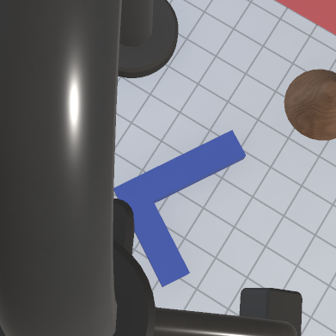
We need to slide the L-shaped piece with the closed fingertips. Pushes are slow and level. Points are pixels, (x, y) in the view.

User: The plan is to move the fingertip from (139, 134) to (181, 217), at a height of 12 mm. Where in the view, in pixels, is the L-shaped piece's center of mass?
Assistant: (171, 199)

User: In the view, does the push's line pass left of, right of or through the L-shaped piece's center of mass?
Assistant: Through it

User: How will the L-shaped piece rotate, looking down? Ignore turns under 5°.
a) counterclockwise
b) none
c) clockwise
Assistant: b
